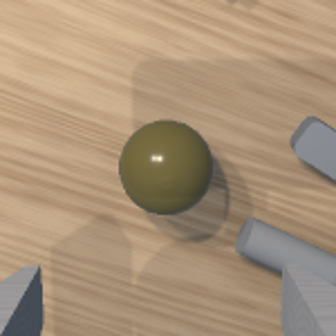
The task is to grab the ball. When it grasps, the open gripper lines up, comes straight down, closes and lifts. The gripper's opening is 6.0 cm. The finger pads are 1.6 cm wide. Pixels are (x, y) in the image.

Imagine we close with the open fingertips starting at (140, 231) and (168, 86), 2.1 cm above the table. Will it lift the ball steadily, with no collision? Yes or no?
Yes
